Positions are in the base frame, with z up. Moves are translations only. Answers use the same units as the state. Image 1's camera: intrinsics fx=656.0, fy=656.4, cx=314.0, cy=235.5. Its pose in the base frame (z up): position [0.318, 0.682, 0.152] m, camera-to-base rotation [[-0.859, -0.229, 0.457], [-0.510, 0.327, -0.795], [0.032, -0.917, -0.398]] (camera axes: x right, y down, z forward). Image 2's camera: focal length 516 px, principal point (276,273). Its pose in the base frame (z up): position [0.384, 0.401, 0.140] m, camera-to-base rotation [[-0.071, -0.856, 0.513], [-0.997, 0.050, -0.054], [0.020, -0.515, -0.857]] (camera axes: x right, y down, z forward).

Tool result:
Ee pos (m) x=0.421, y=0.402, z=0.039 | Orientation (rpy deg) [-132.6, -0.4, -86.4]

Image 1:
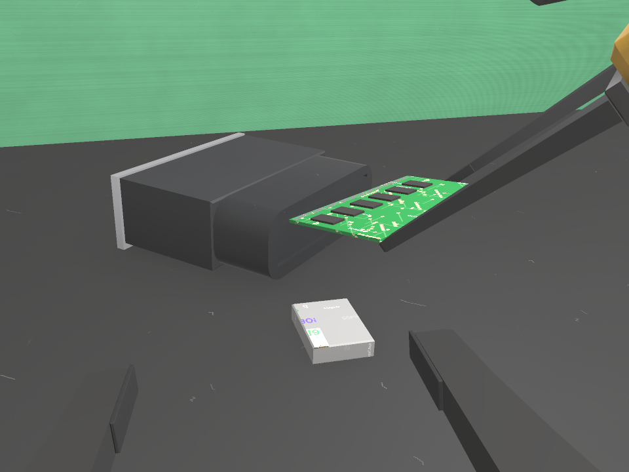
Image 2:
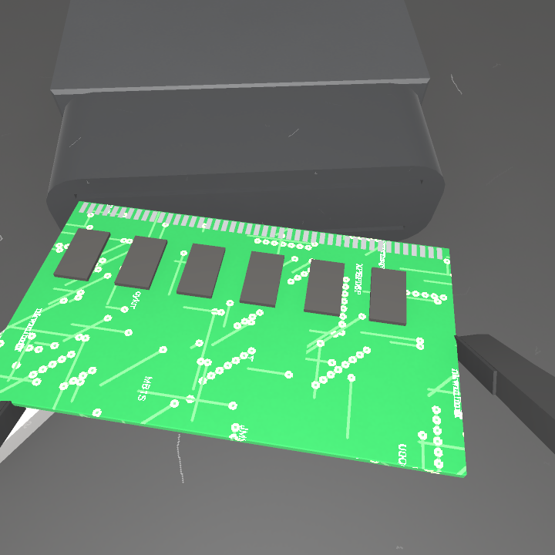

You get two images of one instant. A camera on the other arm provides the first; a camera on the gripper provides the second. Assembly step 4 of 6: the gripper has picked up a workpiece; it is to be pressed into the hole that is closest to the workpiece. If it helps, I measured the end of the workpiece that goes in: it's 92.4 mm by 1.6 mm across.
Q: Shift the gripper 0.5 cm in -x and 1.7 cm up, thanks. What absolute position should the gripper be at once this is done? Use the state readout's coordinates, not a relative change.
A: x=0.416, y=0.402, z=0.056
